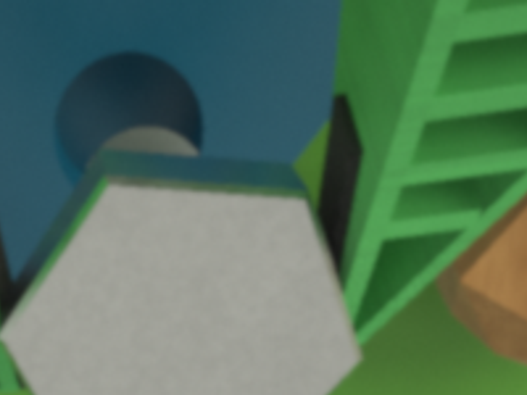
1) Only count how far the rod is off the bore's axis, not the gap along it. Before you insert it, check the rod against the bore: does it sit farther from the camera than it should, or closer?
Farther

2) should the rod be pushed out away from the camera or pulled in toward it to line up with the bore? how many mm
pulled in toward the camera, 2 mm

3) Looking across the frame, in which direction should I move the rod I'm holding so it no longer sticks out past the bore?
To the left.

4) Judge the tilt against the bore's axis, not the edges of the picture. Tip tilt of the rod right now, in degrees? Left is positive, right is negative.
+2°
